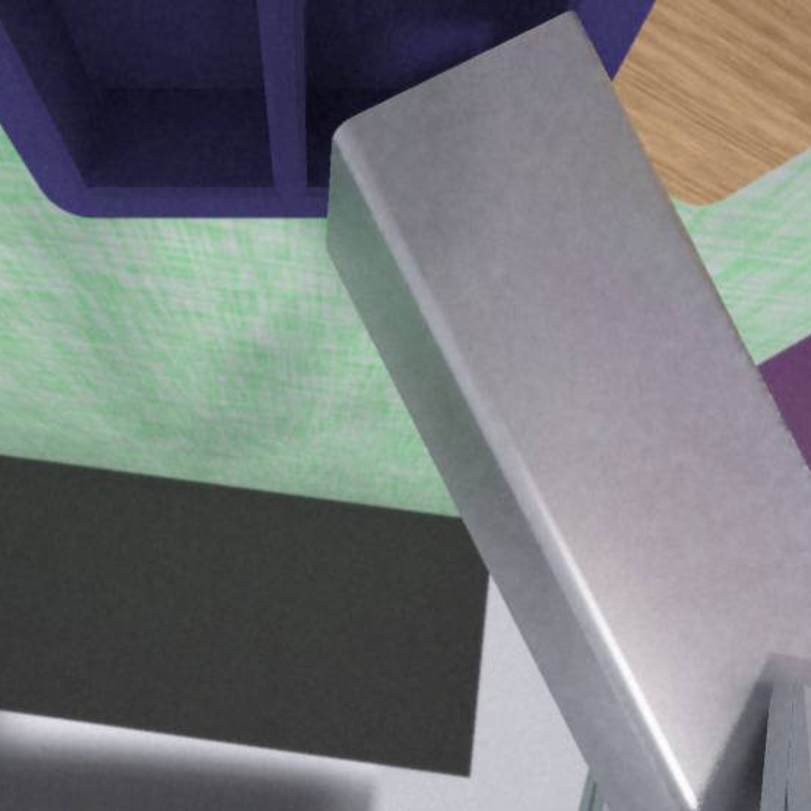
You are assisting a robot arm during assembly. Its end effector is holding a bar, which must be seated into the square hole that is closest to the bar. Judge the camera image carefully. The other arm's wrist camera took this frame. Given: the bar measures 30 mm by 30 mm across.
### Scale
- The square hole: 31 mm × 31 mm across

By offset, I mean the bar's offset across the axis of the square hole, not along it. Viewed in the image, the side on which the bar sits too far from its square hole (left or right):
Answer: Right
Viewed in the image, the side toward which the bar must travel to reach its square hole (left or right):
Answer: Left
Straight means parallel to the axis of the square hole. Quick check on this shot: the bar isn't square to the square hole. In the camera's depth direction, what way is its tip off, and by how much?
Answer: Toward the camera, 15°
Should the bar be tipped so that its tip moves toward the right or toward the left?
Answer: Its tip should move toward the right.
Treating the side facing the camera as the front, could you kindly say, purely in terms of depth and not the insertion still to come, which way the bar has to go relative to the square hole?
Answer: Toward the back
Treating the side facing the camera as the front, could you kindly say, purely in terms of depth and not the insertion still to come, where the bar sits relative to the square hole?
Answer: In front of it
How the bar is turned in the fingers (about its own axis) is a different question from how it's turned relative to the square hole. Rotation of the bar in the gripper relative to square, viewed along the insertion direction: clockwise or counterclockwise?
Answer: Counterclockwise
